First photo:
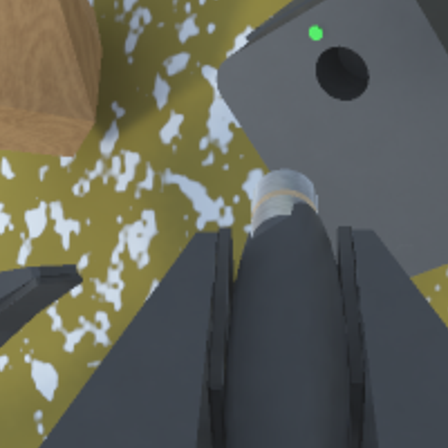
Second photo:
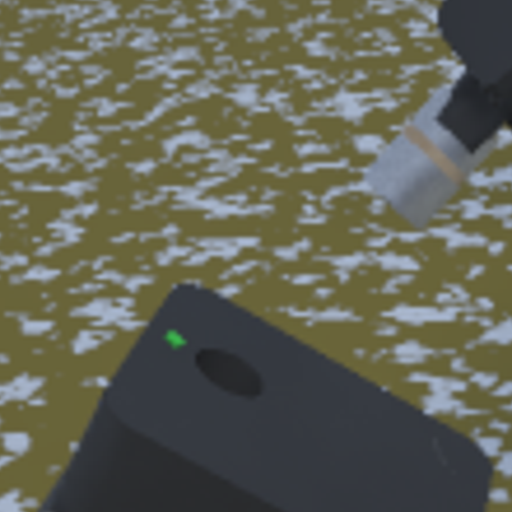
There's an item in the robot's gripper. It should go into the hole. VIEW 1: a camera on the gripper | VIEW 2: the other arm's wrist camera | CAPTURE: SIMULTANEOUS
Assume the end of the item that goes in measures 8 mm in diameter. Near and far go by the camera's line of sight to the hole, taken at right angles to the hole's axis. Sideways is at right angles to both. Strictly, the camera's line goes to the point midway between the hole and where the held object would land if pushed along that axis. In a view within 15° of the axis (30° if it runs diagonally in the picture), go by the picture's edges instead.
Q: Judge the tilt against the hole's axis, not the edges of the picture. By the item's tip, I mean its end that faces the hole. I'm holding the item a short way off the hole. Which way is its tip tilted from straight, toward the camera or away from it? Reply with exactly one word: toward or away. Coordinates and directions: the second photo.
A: toward
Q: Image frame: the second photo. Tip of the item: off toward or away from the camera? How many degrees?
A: Toward, 21.3°
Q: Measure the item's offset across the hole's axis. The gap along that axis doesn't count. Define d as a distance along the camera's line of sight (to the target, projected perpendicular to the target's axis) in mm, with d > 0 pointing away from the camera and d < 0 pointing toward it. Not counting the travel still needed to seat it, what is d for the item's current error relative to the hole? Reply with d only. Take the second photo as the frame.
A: -0.9
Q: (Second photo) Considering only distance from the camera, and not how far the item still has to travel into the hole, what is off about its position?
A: It is too close to the camera
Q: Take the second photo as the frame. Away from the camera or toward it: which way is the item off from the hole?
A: toward
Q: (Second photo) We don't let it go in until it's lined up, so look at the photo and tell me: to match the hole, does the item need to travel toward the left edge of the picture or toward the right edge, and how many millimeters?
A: Toward the left edge, 6.3 mm
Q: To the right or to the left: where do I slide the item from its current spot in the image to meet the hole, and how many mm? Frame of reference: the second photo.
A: To the left, 6.3 mm
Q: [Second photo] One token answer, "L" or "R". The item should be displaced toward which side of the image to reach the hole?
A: L
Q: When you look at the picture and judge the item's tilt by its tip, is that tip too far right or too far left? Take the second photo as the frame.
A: The tip is too far left.
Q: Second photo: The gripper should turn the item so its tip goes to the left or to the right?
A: So the tip goes to the right.
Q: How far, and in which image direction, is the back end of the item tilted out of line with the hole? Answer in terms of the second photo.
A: 11.9° to the right
